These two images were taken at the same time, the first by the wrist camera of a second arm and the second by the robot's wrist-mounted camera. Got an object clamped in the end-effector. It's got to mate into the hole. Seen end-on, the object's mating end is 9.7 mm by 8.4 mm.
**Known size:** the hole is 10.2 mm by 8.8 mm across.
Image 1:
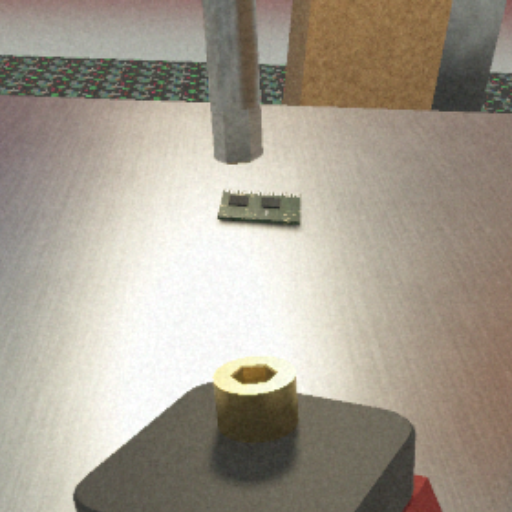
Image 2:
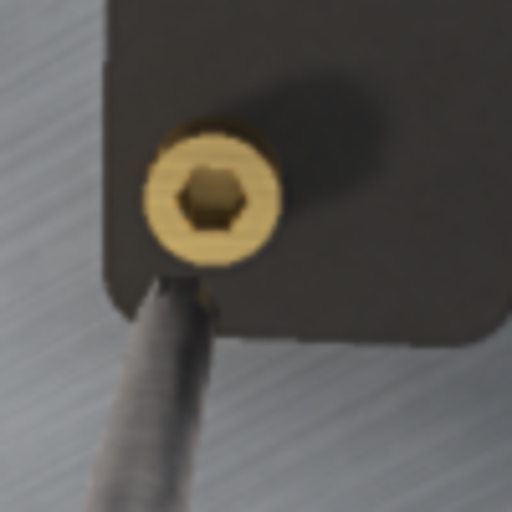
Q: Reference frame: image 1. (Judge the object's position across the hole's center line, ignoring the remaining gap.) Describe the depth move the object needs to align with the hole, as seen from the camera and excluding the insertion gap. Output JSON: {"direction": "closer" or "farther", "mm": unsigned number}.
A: {"direction": "closer", "mm": 1}
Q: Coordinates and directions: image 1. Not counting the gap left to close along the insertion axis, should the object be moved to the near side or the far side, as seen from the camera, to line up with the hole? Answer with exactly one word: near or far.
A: near
